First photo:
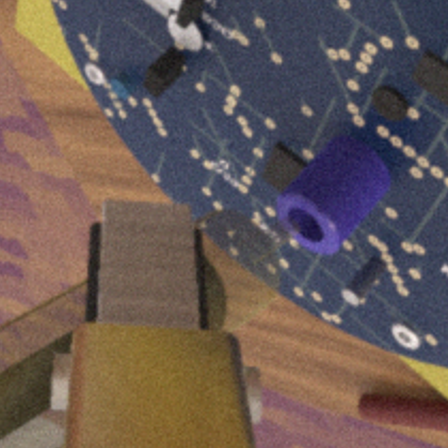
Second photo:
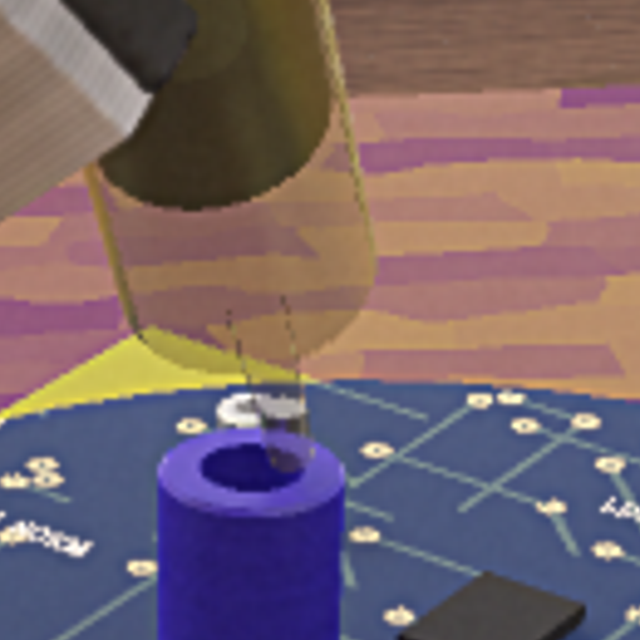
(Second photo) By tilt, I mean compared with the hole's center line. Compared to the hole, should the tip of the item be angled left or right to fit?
Left.
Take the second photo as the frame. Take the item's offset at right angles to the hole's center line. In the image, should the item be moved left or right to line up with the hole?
Left
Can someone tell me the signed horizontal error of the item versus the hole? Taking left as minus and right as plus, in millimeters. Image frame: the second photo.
+2.4 mm
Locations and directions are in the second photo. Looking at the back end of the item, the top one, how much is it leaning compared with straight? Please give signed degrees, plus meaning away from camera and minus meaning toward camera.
-25°
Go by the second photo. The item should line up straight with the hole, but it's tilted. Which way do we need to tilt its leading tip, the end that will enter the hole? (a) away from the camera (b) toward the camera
b
